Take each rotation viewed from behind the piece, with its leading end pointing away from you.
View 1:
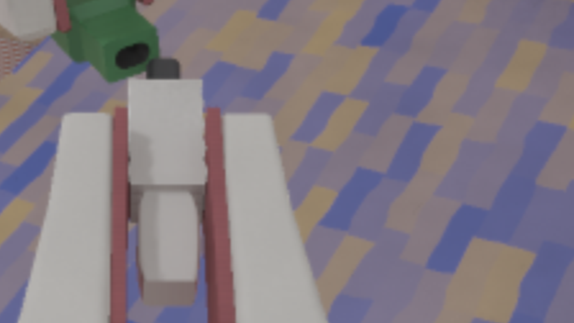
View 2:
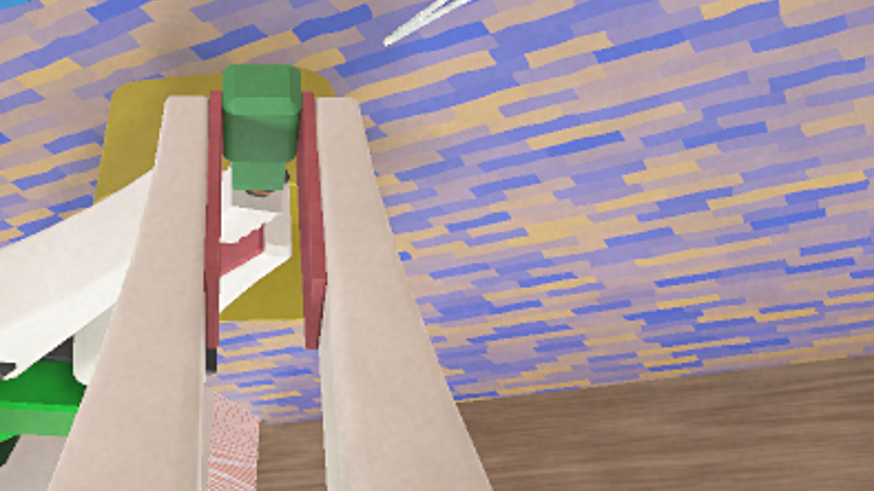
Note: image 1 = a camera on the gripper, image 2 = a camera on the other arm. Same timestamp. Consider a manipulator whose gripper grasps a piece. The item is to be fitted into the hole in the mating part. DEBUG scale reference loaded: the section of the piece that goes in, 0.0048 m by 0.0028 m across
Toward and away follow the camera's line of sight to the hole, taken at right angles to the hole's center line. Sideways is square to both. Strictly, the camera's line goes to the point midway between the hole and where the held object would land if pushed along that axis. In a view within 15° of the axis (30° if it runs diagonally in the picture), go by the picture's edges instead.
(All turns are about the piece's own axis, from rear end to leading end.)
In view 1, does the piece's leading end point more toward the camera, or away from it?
away
